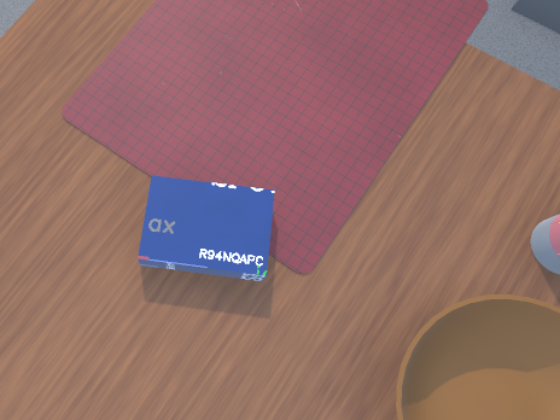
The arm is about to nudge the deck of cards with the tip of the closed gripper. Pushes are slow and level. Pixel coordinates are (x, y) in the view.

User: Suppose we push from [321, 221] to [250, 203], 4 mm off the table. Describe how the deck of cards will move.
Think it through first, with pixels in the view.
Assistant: In the view, it goes mostly left.
The center of mass is at [206, 228].
The push's line passes above the center of mass.
Pushing left, above the center of mass, turns it counterclockwise.
Answer: It slides, and turns counterclockwise by about 10° (seen from above).
